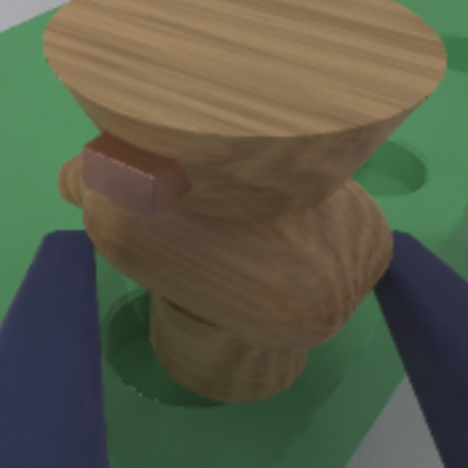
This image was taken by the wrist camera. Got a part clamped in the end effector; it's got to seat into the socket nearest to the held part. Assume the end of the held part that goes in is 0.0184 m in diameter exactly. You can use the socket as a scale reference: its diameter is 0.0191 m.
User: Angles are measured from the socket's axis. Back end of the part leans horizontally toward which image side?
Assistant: Left
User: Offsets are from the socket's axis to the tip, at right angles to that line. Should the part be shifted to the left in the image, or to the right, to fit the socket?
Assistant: It should be shifted to the left.
